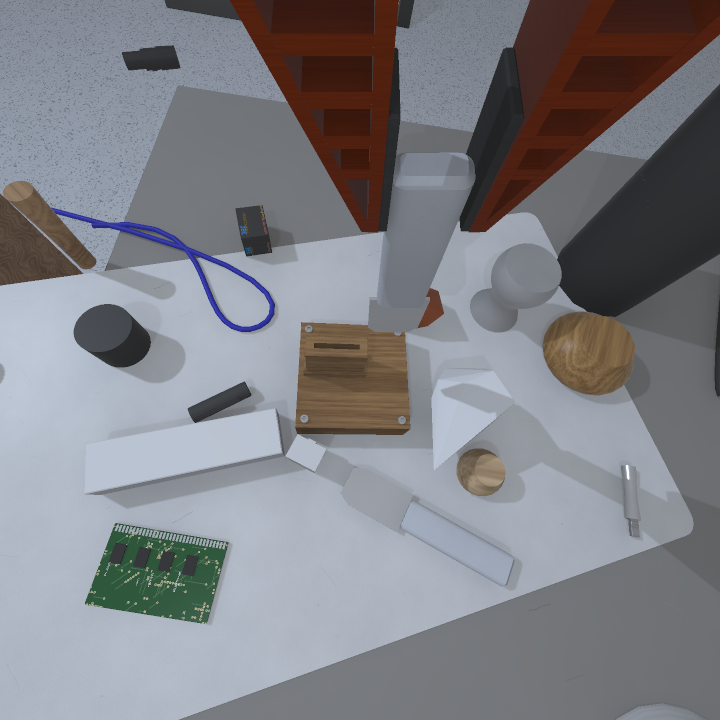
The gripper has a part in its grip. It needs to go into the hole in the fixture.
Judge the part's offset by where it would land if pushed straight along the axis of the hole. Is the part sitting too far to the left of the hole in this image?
No
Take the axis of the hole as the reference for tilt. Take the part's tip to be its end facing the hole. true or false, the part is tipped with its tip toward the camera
false
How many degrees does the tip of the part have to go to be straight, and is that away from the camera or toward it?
8°, toward the camera
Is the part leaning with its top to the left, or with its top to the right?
Top to the left
